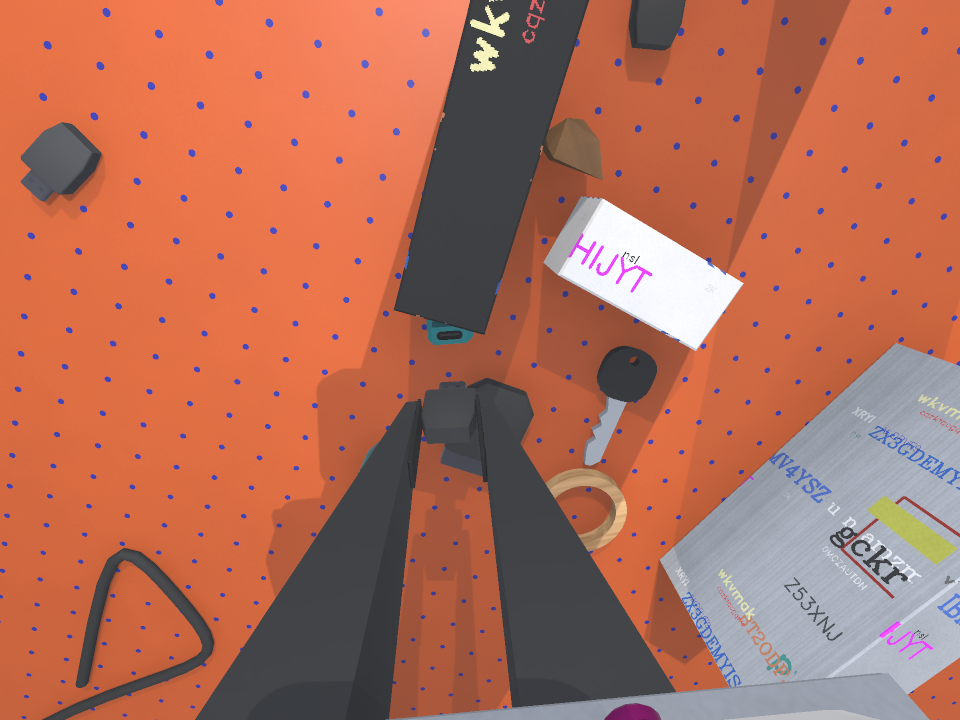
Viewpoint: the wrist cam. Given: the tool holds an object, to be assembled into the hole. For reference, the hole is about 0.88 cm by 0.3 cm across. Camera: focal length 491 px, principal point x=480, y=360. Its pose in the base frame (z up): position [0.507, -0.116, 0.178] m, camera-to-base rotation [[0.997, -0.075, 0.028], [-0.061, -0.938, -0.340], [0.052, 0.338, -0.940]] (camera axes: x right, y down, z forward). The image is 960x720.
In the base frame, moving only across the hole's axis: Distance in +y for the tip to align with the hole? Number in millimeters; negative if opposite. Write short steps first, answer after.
Move right ≈ -1.1 mm, along [1.00, -0.09, 0.00]
Move away from the camera ≈ -8.7 mm, along [-0.09, -1.00, 0.00]
y: -1.1 × -0.09 + -8.7 × -1.0 = 8.8 mm
Final answer: 8.8
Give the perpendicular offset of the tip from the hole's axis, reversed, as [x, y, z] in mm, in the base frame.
[-0.3, 8.8, 0.0]
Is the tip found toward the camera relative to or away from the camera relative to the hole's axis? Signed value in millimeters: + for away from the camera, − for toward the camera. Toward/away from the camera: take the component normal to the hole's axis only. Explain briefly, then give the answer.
Tip at x=452, y=384, hole at x=449, y=335
Gap along the axis ≈ 22.4 mm
Pushed straight in, it lands at x=452, y=359
Its miss has a component of 24.3 px away from the camera
Scale that way ≈ 2.78 px/mm
Offset = 24.3 / 2.78 = 8.7 mm
Final answer: 8.7
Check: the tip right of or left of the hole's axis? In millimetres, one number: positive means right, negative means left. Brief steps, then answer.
Tip at x=452, y=384, hole at x=449, y=335
Gap along the axis ≈ 22.4 mm
Pushed straight in, it lands at x=452, y=359
Its miss has a component of 3.3 px right
Scale that way ≈ 2.93 px/mm
Offset = 3.3 / 2.93 = 1.1 mm
Final answer: 1.1
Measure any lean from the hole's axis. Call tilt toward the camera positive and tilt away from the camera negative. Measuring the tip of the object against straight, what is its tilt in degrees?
+9°
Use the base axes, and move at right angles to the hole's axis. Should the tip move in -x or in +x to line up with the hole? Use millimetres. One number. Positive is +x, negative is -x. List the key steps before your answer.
Move right ≈ -1.1 mm, along [1.00, -0.09, 0.00]
Move away from the camera ≈ -8.7 mm, along [-0.09, -1.00, 0.00]
x: -1.1 × 1.0 + -8.7 × -0.09 = -0.3 mm
Final answer: -0.3
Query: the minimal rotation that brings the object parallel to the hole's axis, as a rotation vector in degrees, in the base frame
[-8, 4, 0]
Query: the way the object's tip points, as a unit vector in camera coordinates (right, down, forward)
[0.00, -0.47, 0.88]
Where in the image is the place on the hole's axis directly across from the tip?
x=449, y=357
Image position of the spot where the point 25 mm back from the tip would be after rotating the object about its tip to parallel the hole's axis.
x=452, y=422
